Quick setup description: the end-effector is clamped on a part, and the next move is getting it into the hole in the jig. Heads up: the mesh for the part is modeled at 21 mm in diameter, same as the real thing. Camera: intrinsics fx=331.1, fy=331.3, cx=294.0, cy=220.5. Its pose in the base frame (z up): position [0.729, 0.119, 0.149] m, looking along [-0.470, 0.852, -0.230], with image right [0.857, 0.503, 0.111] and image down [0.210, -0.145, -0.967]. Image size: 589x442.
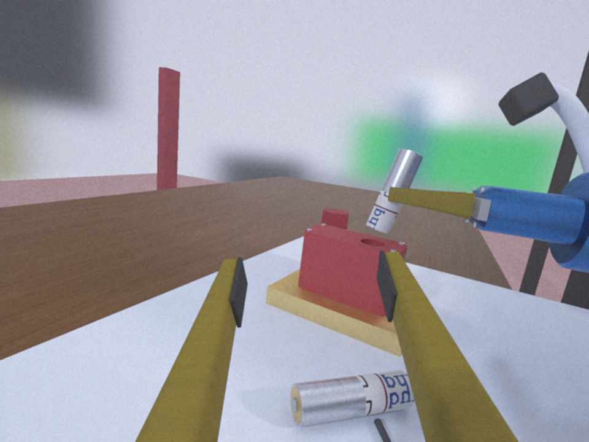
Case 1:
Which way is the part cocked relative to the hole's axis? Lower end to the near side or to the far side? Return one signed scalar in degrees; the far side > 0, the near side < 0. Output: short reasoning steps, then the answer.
If it were straight, the part would be seen about 77° from end-on
It's seen about 85° from end-on
Its back end leans 85 - 77 = 8° to the far side, so its lower end points to the near side
Final answer: -8

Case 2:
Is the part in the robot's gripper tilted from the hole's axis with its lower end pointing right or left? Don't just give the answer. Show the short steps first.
Lower end at (377, 229)
50 mm back along its center line: (401, 175)
If it were straight, that would be at (387, 171)
The difference has a component of 14.6 px right
At about 1.24 px/mm, that's 14.6 / 1.24 = 11.8 mm
Its back end leans asin(11.8 / 50) = 14° that way, so its lower end points left
Final answer: left

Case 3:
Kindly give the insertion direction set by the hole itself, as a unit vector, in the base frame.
[0.00, 0.00, -1.00]

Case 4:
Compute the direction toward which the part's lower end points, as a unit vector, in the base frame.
[-0.20, -0.18, -0.96]

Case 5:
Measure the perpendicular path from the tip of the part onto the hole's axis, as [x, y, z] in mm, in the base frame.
[-1.3, -2.3, 0.0]
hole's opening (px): (372, 242)
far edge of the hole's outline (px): (373, 239)
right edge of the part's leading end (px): (388, 234)
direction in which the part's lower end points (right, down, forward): [-0.37, 0.92, 0.16]
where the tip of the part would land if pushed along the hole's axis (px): (375, 242)
